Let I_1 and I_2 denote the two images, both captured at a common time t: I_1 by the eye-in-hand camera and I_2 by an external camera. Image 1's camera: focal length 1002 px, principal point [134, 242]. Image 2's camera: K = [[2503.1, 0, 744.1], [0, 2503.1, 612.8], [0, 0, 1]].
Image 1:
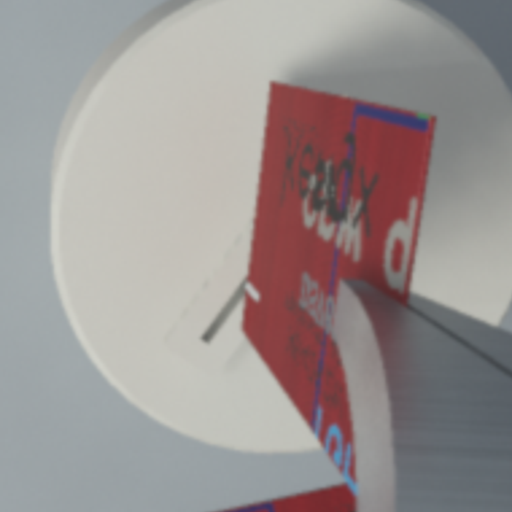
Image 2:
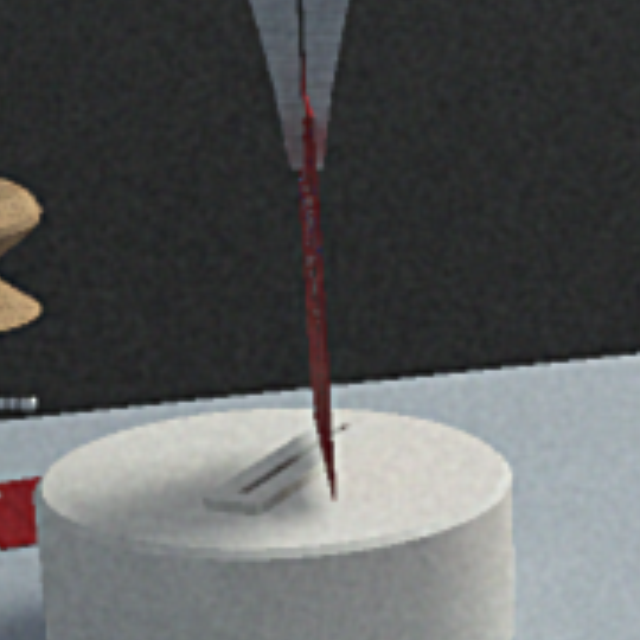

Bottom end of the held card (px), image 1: [256, 208]
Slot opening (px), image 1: [278, 241]
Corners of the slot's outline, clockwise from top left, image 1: [351, 132], [360, 139], [208, 344], [199, 338]
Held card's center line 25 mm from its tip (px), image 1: [285, 231]
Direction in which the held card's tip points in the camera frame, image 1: [-0.10, -0.21, 0.97]
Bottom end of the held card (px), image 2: [324, 458]
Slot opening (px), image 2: [296, 457]
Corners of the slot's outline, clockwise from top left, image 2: [237, 492], [341, 424], [350, 425], [247, 493]
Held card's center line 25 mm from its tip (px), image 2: [318, 355]
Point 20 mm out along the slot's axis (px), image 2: [292, 374]
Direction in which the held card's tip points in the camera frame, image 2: [-0.01, 0.91, 0.41]
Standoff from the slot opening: 1.6 mm
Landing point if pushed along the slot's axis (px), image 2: [325, 465]
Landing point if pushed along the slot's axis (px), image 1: [255, 206]
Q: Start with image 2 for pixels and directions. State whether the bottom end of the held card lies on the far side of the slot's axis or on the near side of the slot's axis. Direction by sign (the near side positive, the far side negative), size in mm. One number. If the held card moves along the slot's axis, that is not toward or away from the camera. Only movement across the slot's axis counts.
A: 6.8
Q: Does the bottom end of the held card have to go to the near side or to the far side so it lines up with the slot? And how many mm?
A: 6.8 mm to the far side
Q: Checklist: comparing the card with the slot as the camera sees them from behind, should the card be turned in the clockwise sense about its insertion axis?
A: Yes
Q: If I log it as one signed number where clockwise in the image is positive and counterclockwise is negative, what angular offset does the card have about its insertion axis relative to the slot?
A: -29°
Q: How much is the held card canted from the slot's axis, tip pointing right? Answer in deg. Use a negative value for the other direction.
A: 1
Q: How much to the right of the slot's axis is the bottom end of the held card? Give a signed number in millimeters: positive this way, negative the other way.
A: 6.5
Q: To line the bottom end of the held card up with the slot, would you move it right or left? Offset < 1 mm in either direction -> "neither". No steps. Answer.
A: Left
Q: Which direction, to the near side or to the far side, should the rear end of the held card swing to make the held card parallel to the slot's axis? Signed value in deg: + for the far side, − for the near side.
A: 3
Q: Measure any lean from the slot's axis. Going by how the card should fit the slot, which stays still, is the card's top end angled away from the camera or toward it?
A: The top end is angled 3 degrees toward the camera.
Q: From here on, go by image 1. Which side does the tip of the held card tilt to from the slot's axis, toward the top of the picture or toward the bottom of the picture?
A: Down
